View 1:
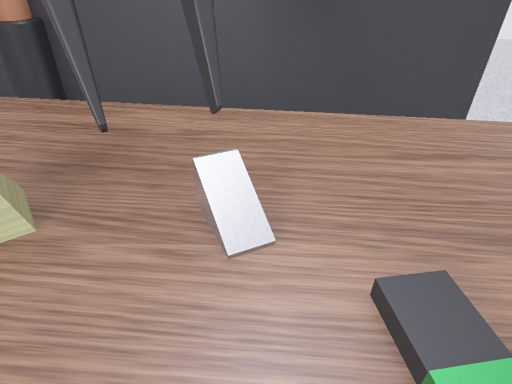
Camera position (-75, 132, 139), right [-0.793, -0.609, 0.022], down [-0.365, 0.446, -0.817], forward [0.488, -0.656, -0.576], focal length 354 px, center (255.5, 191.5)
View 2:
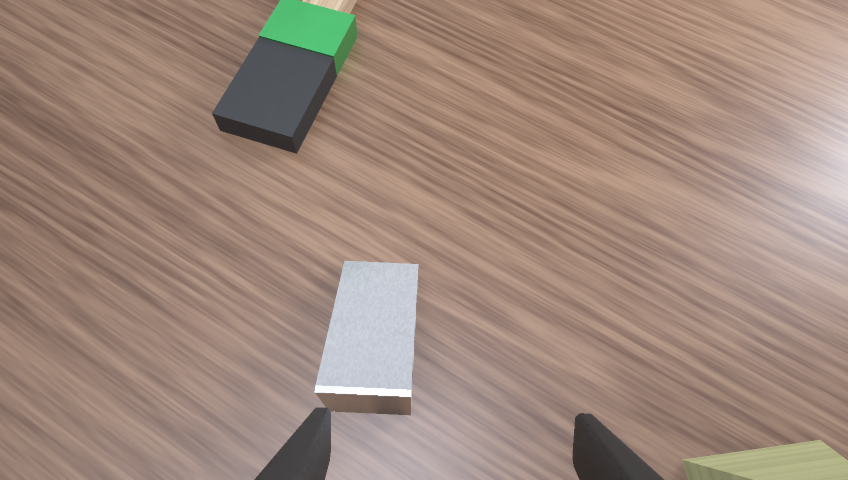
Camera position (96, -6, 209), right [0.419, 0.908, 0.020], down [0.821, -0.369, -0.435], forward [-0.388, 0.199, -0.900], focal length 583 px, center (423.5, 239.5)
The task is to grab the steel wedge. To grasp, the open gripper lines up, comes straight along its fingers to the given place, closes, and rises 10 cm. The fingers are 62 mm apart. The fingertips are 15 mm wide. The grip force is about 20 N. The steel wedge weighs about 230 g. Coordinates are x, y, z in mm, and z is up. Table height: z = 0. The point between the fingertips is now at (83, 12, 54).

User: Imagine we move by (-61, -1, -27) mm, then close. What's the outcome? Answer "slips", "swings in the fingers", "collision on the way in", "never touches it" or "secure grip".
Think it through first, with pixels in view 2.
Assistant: Open fingertips: (273, 274) and (457, 279)
Their height above the table: 27 mm
Way in: clear.
Between the pads: nothing. They close 6 mm to the side of it.
Answer: never touches it
